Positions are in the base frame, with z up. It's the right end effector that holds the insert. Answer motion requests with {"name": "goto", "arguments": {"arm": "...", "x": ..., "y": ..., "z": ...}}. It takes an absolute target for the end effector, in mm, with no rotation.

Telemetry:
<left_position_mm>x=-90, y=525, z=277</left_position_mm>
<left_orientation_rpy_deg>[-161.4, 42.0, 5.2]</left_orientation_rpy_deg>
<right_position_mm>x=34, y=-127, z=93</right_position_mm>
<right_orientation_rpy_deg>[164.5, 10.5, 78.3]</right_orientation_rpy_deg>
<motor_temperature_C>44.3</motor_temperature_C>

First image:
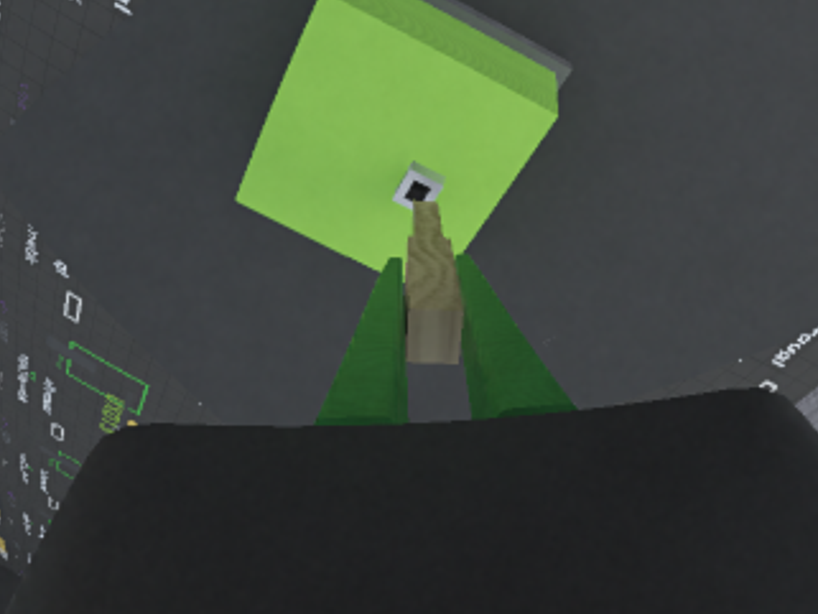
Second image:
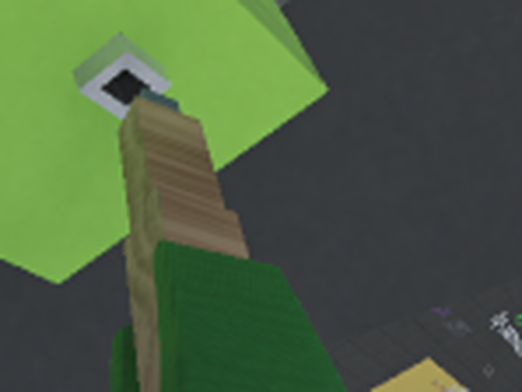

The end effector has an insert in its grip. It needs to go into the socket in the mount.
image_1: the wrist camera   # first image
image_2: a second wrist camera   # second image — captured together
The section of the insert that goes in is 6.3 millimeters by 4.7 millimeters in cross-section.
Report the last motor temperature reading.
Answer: 44.3 C
